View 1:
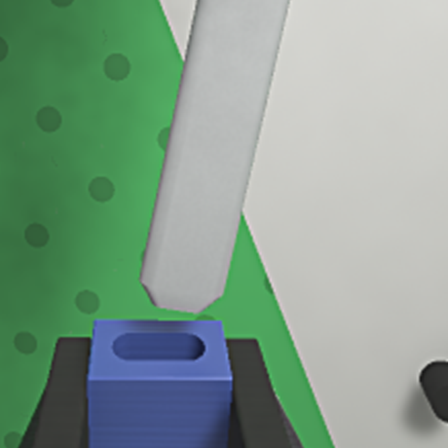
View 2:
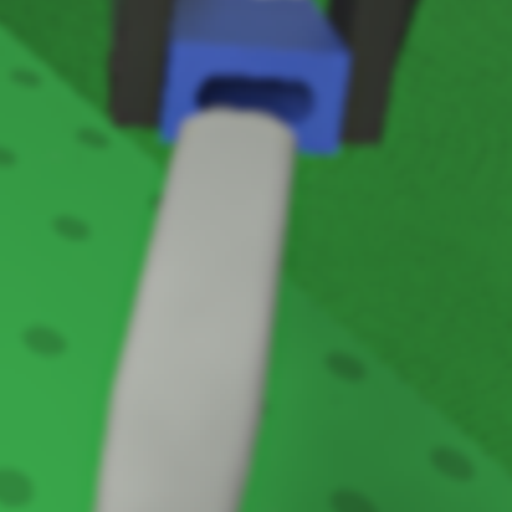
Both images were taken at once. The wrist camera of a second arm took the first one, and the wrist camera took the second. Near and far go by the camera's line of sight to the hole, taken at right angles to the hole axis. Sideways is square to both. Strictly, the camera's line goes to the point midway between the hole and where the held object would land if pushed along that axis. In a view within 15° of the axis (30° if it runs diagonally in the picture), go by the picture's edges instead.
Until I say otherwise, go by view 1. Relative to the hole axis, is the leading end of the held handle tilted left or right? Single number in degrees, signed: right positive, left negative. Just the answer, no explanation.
-10
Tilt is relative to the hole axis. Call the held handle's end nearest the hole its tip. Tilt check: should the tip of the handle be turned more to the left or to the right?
right
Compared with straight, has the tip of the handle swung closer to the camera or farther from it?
closer
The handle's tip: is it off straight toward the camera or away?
Toward, by 14°.
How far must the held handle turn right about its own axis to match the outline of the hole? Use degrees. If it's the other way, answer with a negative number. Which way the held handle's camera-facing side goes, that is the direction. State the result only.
-3
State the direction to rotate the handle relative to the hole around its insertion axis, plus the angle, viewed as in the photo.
clockwise, 3°
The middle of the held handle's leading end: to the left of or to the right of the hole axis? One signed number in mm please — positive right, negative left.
+3.1
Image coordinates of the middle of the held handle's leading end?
(176, 306)
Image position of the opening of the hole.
(158, 346)
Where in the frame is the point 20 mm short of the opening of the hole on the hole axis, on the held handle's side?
(160, 256)
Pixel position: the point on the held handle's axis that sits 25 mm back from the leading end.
(205, 175)
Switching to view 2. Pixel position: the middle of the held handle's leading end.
(240, 122)
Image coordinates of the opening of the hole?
(255, 99)
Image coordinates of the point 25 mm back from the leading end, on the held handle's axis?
(220, 226)
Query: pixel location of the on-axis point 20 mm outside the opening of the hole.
(275, 147)
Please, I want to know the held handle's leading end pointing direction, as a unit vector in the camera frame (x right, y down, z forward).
[0.24, -0.48, 0.84]
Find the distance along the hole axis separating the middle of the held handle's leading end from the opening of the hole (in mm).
8.8
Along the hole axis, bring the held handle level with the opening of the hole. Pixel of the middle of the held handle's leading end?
(233, 102)
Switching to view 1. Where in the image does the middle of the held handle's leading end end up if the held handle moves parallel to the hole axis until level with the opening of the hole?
(175, 344)
